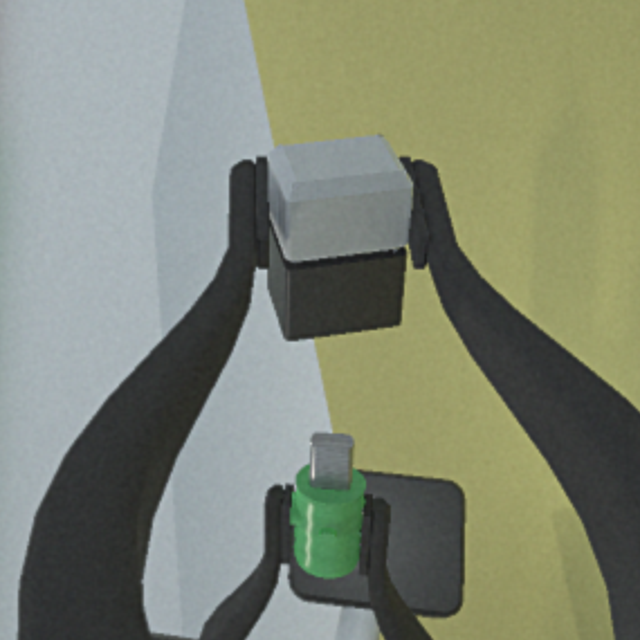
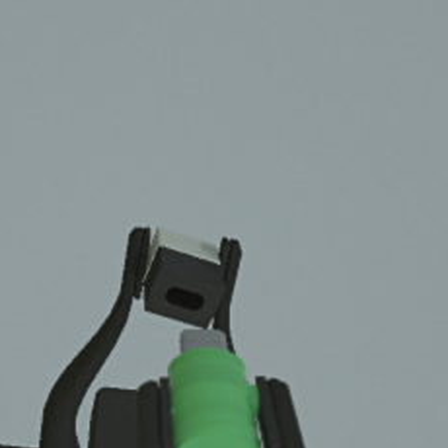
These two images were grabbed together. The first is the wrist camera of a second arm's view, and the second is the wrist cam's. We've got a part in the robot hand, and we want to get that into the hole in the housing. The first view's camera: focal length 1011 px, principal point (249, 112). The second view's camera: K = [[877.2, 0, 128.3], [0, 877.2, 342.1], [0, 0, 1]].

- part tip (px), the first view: (332, 440)
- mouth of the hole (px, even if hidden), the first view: (332, 304)
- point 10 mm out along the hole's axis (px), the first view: (330, 359)
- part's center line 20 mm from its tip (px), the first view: (328, 515)
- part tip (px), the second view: (202, 337)
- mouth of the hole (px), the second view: (184, 299)
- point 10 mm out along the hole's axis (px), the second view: (186, 321)
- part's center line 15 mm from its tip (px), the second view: (208, 387)
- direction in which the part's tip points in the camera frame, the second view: [0.00, -0.53, 0.85]
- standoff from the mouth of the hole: 4.81 cm
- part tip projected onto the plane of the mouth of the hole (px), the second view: (186, 221)
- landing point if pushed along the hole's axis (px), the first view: (343, 220)

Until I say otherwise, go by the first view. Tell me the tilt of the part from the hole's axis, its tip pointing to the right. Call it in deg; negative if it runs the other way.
0

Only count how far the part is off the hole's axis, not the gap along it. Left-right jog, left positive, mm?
0.9 mm

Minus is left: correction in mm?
-0.9 mm

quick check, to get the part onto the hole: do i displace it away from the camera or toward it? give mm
toward the camera, 19.6 mm

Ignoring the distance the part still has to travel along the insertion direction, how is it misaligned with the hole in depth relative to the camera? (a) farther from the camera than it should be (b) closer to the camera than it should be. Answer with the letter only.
a

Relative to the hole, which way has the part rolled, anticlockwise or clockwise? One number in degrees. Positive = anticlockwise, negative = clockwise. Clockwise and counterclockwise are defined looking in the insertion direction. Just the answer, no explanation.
17

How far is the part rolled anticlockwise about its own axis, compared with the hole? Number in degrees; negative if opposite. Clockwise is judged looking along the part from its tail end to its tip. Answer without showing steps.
17

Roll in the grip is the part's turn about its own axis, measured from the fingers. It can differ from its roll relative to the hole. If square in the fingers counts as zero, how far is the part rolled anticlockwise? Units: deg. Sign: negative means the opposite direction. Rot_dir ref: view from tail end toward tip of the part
-4

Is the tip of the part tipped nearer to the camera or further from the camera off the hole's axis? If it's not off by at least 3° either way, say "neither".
neither
